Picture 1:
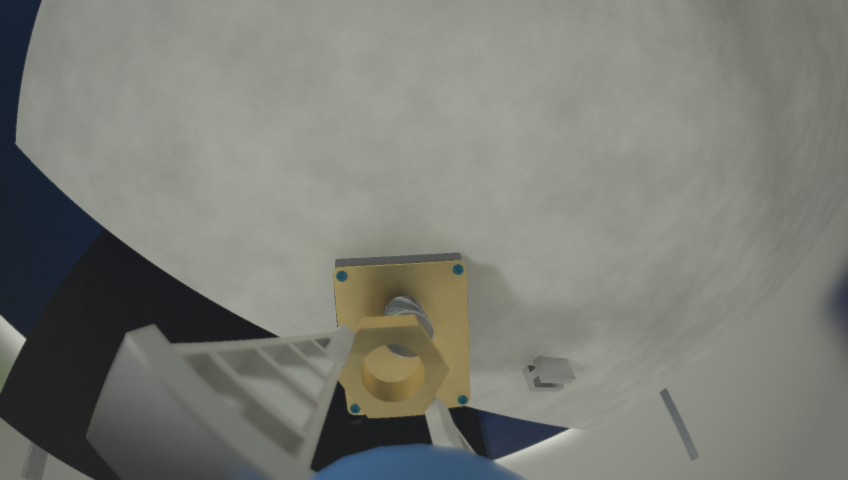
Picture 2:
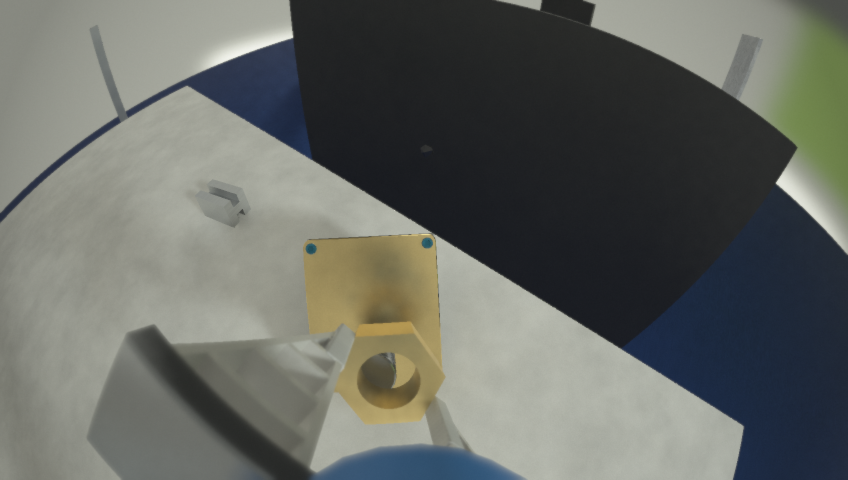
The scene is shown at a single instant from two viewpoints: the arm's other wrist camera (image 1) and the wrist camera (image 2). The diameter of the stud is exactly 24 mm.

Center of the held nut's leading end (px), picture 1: (391, 357)
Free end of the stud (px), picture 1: (408, 335)
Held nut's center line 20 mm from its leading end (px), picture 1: (392, 374)
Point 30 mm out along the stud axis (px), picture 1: (414, 356)
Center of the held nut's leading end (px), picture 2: (388, 364)
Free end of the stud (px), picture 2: (371, 376)
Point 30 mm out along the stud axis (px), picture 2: (368, 405)
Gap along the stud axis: 5.9 mm
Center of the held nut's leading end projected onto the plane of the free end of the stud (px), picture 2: (388, 359)
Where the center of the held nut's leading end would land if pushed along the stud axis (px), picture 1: (391, 353)
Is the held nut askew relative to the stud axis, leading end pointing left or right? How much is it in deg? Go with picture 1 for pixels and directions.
0°
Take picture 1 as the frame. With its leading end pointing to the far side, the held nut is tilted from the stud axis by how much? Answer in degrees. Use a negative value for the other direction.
0
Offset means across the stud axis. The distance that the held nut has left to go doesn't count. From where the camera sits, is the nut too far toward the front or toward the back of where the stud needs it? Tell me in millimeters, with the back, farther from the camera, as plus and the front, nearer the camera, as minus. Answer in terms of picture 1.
+7.7 mm
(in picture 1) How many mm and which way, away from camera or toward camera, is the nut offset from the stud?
7.7 mm away from the camera.
